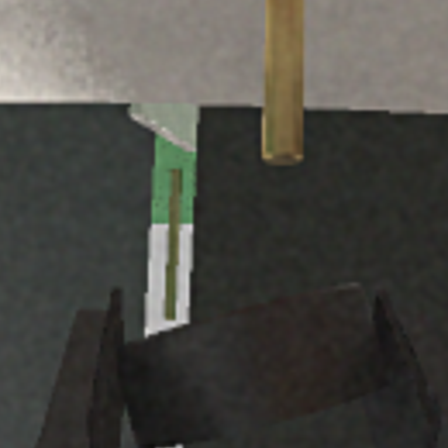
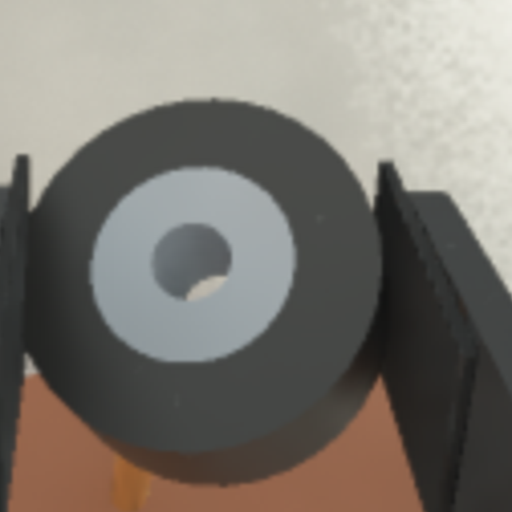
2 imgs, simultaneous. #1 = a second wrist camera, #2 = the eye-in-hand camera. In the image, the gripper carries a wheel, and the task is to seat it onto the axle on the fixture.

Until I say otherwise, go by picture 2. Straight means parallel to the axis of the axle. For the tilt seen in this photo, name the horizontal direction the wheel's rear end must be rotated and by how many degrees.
Right, 16°
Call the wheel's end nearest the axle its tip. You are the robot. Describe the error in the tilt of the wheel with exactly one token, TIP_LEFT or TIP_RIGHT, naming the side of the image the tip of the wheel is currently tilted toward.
TIP_RIGHT
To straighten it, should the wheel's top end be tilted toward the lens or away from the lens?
Away from the lens, 6 degrees.
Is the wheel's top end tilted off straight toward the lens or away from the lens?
Toward the lens, 6 degrees.
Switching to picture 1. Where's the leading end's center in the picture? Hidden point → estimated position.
x=237, y=318
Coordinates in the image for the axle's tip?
x=282, y=161
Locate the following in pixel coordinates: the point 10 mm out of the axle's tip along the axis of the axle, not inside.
x=280, y=222
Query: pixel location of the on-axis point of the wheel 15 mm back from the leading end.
x=261, y=411
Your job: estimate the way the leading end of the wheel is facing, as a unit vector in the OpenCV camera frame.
[-0.25, -0.95, 0.19]
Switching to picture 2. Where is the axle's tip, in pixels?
x=151, y=377
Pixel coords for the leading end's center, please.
x=218, y=311
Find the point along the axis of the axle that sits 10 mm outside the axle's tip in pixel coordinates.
x=156, y=352
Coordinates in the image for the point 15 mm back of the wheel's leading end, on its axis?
x=192, y=264
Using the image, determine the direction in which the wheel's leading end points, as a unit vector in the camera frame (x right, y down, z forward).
[0.25, 0.53, 0.81]
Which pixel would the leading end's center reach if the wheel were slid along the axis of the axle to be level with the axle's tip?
x=197, y=381
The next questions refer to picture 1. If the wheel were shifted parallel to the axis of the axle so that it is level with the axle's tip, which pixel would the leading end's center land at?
x=243, y=158
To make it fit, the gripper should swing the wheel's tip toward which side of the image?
Right
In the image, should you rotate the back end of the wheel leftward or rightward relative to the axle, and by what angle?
Leftward, 17°
